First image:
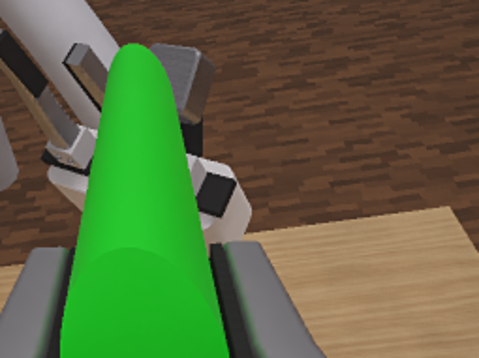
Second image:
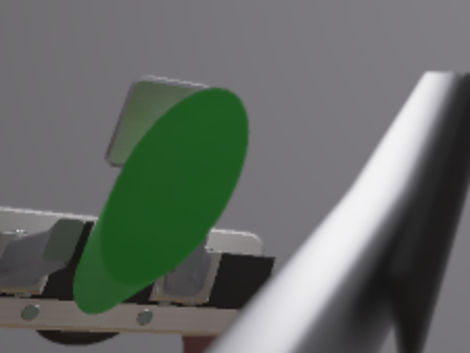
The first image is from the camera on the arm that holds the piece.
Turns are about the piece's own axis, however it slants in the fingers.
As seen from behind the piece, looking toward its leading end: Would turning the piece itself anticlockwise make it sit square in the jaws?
no
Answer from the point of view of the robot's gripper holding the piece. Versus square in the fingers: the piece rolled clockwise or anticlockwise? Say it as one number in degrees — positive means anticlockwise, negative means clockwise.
9.1
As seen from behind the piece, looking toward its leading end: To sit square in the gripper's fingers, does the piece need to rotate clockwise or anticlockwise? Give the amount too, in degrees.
9.1° clockwise
